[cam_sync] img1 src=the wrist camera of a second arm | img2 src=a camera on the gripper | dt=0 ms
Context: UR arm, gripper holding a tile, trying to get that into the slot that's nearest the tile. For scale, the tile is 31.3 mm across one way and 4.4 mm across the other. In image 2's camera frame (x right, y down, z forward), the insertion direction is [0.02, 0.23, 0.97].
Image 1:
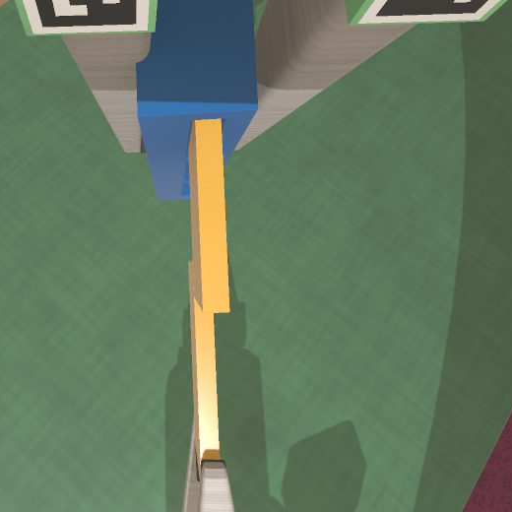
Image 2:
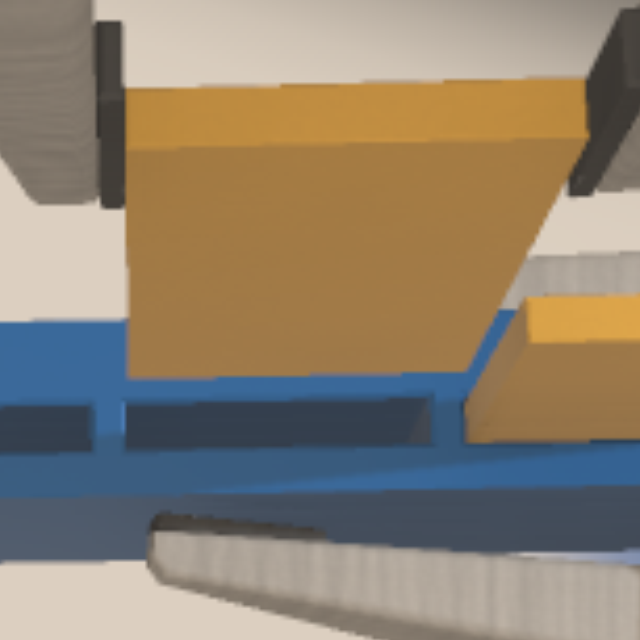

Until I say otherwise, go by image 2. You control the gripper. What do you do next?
It's lined up and straight, so slide it straight in.
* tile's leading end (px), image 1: [198, 260]
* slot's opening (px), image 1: [194, 172]
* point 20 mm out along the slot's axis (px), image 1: [197, 244]
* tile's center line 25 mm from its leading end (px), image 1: [202, 354]
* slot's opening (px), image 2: [278, 422]
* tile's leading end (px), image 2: [295, 353]
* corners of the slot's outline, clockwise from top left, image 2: [125, 402], [429, 396], [432, 442], [126, 448]
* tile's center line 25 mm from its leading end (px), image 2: [318, 261]
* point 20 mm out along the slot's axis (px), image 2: [292, 365]
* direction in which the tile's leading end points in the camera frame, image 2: [0.03, 0.23, 0.97]
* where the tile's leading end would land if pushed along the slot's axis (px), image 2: [278, 423]
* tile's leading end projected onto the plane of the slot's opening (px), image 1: [194, 172]
